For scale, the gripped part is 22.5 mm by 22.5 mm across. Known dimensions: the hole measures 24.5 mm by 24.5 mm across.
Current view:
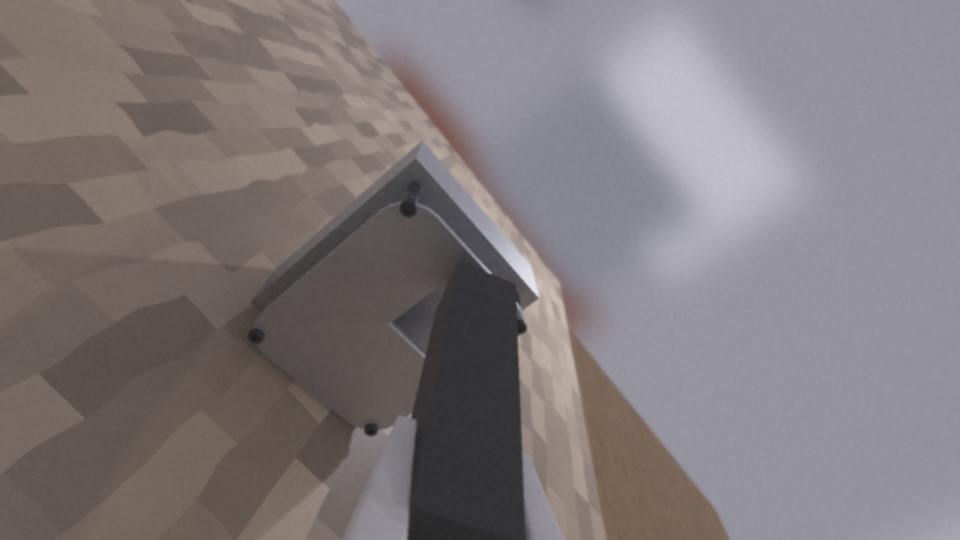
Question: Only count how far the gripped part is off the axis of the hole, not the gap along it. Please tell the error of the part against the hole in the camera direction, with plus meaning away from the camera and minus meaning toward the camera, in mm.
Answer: -19.9 mm

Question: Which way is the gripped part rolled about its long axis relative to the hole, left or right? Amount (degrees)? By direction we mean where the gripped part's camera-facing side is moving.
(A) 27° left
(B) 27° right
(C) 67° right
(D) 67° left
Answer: A

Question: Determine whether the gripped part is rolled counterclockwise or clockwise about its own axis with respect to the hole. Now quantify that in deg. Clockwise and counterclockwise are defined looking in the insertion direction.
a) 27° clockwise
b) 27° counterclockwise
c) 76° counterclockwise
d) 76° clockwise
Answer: b

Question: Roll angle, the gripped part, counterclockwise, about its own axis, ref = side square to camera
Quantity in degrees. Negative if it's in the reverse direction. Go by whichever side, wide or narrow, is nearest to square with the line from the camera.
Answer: -18

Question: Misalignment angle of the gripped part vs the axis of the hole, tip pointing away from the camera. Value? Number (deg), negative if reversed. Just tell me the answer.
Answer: -2

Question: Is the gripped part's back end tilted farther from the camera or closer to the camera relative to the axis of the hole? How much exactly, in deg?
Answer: farther, 2°

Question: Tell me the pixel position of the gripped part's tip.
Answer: (475, 297)

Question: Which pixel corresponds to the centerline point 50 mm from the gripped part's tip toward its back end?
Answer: (465, 386)

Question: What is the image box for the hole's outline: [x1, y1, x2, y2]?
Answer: [390, 289, 476, 362]

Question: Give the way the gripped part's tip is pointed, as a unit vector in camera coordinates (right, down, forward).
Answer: [0.06, -0.47, 0.88]

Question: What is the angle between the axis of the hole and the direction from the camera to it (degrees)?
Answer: 32°

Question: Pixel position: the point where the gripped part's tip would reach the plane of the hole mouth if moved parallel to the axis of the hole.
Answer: (474, 284)
